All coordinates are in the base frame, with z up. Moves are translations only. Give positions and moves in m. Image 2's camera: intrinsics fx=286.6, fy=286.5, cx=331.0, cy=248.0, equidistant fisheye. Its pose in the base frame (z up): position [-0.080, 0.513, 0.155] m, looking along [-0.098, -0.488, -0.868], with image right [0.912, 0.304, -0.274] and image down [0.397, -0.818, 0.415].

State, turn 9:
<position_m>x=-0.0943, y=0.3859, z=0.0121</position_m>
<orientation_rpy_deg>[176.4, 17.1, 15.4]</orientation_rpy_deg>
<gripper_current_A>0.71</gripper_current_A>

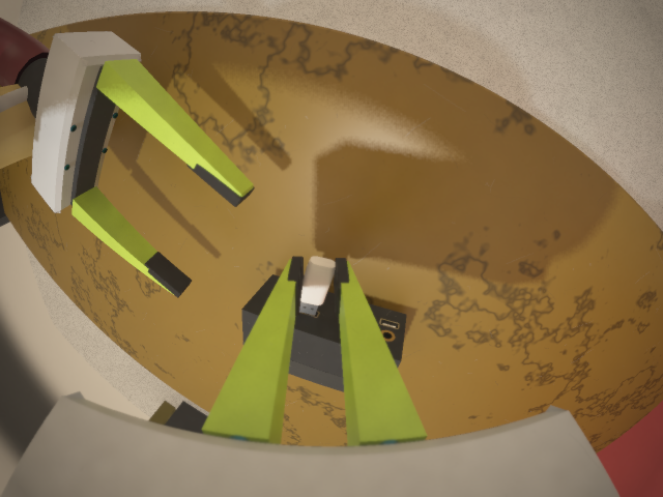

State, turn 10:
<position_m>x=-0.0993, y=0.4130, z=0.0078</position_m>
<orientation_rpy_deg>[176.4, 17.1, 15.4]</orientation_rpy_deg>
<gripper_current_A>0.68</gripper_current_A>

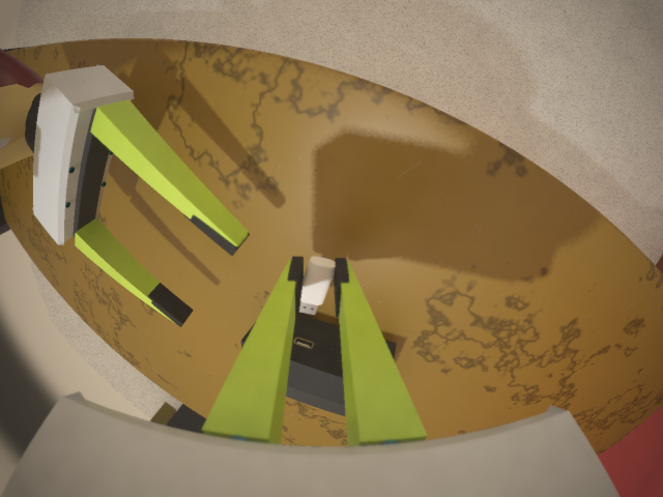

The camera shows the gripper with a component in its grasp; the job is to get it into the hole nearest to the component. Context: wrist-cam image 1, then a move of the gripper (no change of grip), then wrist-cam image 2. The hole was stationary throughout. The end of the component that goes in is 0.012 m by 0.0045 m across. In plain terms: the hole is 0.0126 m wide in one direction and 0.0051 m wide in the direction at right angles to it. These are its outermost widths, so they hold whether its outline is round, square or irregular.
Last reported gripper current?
0.68 A
